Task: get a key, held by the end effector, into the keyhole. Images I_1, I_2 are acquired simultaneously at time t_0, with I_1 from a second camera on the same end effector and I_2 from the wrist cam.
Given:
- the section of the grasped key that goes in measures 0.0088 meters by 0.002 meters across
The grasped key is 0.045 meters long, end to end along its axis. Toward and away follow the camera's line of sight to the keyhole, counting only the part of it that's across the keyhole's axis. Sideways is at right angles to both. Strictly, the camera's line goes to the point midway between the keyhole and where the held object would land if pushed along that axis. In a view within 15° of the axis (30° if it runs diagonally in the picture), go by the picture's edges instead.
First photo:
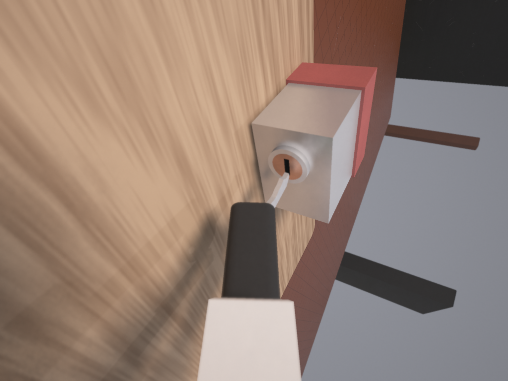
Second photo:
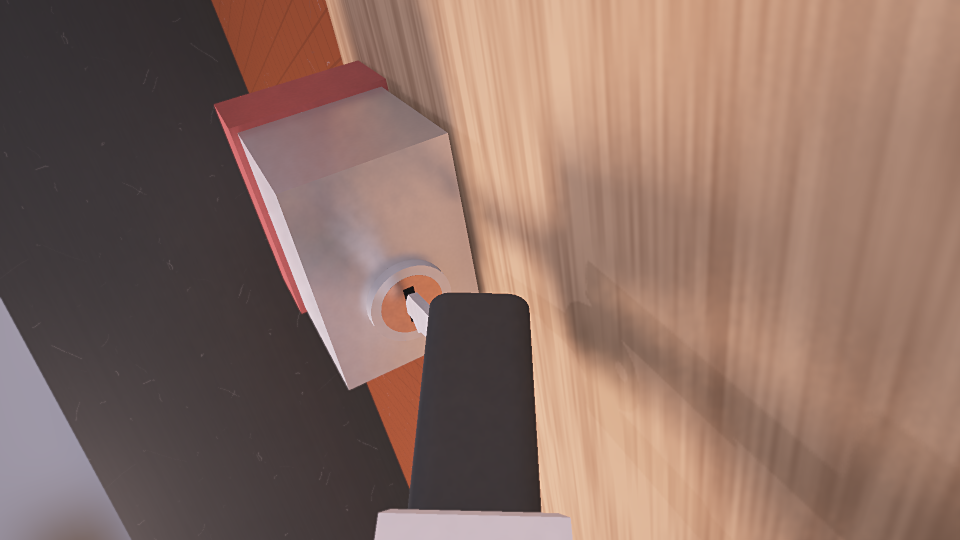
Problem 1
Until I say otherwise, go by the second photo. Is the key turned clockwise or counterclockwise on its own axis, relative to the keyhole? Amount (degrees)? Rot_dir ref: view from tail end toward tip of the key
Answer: clockwise, 6 deg

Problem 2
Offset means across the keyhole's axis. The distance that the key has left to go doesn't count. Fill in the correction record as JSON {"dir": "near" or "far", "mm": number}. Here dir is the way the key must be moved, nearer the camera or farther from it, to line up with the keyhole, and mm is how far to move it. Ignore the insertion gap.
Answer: {"dir": "far", "mm": 2}

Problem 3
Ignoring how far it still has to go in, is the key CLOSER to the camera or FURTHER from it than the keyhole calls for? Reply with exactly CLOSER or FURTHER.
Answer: CLOSER

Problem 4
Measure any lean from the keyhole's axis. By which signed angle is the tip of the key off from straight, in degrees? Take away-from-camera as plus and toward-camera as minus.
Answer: +9°

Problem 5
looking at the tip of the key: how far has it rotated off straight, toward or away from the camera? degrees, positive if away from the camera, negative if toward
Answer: +9°

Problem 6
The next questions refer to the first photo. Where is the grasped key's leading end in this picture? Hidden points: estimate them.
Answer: [286, 174]

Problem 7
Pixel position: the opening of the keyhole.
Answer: [287, 167]

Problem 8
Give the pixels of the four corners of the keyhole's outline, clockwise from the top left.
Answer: [283, 158], [289, 159], [290, 175], [285, 174]

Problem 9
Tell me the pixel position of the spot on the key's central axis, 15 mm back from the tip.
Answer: [272, 200]

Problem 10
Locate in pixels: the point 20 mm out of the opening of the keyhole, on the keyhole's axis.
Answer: [266, 197]

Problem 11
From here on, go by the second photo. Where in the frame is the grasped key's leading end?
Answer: [411, 306]

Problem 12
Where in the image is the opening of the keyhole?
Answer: [412, 304]

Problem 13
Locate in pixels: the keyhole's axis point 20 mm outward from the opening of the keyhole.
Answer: [450, 353]

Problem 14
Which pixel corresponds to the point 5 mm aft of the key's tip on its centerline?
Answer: [419, 315]

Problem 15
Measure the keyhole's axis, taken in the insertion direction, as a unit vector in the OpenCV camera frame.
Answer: [-0.46, -0.45, 0.76]

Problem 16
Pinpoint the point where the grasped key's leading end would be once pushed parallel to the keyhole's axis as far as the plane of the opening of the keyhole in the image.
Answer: [406, 299]

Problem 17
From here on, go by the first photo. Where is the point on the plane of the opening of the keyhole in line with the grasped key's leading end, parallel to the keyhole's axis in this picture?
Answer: [289, 170]

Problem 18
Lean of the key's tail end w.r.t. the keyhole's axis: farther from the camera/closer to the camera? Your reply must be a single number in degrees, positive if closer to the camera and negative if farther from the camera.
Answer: -8

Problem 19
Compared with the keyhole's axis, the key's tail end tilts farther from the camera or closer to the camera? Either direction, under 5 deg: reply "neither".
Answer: farther
